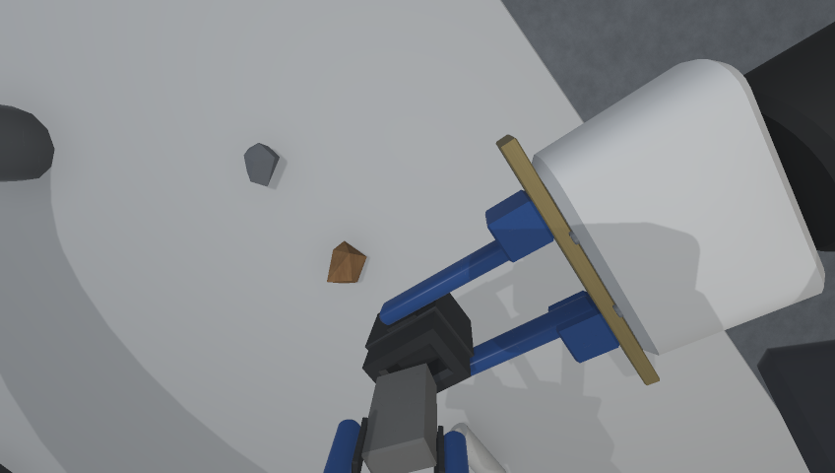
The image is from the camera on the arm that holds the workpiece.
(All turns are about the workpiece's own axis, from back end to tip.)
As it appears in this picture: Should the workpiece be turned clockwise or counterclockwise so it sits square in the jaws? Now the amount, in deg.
clockwise, 27°
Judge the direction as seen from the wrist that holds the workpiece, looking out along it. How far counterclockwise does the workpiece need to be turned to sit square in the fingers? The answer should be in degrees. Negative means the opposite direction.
-27
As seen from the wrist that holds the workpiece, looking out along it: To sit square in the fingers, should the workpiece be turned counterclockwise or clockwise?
clockwise
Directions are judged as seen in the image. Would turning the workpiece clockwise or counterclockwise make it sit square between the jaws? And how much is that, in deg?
clockwise, 27°
